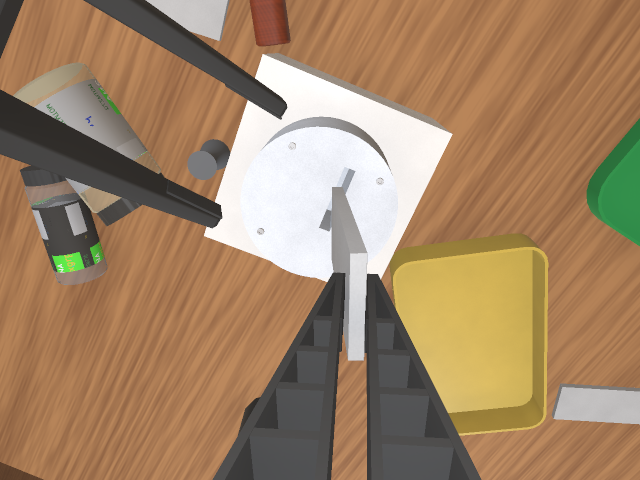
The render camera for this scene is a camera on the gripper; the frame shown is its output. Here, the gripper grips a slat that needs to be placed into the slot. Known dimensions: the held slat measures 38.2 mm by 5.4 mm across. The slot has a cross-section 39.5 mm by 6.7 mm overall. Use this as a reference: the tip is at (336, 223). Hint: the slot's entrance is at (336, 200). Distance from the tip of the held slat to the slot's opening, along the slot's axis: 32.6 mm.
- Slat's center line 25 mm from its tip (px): (340, 238)
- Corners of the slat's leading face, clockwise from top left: (331, 187), (342, 187), (341, 258), (331, 258)
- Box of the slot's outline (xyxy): [318, 166, 355, 231]
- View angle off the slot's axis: 17 degrees
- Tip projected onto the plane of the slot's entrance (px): (337, 204)

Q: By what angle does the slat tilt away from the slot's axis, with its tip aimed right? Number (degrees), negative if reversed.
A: -4

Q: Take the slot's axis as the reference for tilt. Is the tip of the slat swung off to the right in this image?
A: No.

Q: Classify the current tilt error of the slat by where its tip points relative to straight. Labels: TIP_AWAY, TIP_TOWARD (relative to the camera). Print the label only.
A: TIP_AWAY

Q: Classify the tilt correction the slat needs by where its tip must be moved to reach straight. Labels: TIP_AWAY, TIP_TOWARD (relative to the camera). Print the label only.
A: TIP_TOWARD

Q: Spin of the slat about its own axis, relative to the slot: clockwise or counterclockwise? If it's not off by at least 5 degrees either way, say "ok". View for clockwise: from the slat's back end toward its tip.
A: Counterclockwise

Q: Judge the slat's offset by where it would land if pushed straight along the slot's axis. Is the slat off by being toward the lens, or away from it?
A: Away from the lens, 2.8 mm.

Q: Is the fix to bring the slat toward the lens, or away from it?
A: Toward the lens, 2.8 mm.

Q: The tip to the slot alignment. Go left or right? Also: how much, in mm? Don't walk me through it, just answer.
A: 0.6 mm left

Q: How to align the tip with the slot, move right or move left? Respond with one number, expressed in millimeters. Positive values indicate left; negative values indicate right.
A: 0.6
